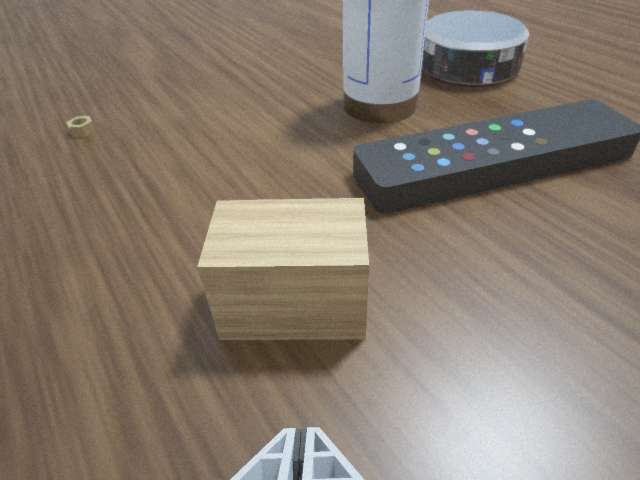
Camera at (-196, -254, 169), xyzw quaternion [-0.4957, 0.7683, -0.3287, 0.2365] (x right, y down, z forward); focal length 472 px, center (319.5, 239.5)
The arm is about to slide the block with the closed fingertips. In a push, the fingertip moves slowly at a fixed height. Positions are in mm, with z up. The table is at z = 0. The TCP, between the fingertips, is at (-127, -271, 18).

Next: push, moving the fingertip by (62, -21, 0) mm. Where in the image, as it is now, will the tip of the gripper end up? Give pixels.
(293, 288)

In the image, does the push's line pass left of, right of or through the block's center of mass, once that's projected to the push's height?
Through it

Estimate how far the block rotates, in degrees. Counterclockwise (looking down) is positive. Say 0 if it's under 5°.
0

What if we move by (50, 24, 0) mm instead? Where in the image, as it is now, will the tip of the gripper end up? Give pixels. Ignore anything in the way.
(195, 346)
